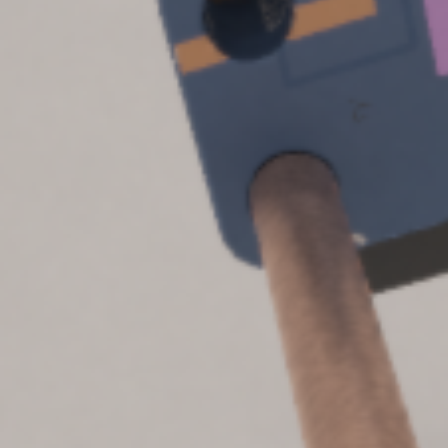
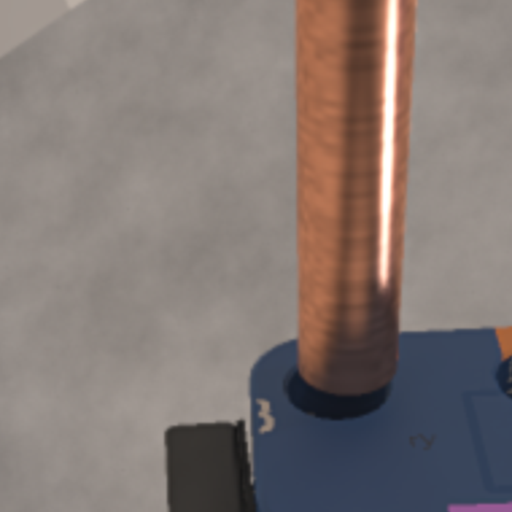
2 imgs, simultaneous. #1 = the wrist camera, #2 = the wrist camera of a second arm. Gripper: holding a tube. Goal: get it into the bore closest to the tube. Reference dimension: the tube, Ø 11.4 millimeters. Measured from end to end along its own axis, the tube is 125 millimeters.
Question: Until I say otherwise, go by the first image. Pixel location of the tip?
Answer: (293, 196)
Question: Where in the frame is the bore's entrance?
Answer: (293, 195)
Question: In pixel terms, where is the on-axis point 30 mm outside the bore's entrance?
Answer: (320, 292)
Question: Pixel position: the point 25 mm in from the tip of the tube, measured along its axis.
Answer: (315, 277)
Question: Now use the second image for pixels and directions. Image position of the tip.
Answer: (347, 364)
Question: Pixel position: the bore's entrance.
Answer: (337, 385)
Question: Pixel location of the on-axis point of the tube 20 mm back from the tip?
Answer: (351, 211)
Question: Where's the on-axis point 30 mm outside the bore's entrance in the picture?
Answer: (341, 150)
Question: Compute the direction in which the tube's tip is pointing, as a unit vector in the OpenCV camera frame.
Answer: [0.06, 0.74, 0.67]
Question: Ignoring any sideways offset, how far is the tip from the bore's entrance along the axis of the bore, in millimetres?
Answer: 3 mm
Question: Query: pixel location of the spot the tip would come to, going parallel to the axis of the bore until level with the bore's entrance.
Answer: (347, 384)
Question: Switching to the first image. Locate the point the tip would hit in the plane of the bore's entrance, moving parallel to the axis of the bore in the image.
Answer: (291, 187)
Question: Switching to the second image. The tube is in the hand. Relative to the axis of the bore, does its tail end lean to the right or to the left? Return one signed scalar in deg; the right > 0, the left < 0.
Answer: 0
